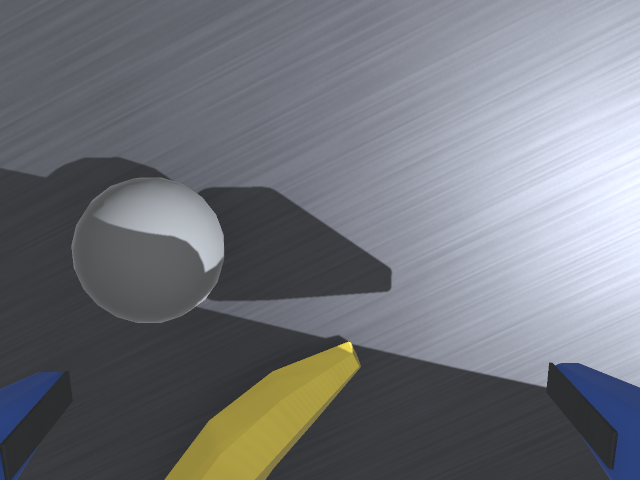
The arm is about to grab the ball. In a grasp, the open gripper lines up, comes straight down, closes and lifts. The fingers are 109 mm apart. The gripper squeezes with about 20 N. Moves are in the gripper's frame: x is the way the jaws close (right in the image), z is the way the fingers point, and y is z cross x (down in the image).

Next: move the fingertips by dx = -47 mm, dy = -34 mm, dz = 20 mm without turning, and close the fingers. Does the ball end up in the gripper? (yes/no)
no
